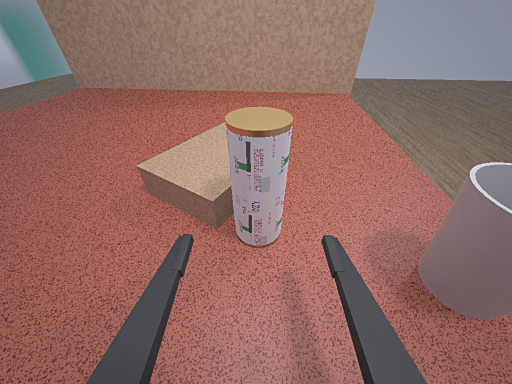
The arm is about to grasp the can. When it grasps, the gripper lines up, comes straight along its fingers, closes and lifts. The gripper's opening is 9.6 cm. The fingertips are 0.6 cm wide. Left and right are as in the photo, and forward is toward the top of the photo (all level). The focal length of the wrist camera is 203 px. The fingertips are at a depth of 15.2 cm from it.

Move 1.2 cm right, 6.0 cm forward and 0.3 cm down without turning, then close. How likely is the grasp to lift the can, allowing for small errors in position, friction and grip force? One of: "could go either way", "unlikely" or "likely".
likely
